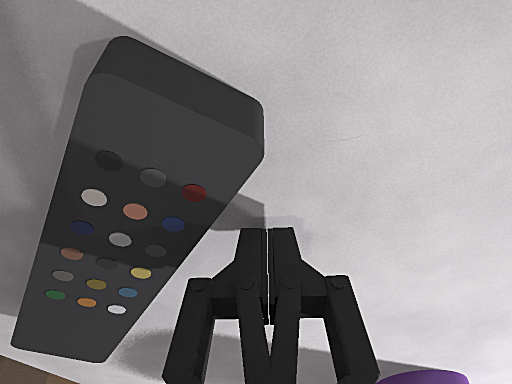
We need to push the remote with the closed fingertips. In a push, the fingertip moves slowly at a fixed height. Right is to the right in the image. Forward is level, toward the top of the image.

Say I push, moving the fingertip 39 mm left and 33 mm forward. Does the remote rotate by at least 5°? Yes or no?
Yes

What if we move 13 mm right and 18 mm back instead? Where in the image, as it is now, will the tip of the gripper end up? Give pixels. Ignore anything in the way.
(298, 267)

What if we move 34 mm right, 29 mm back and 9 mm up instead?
(348, 300)

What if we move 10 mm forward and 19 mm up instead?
(268, 267)
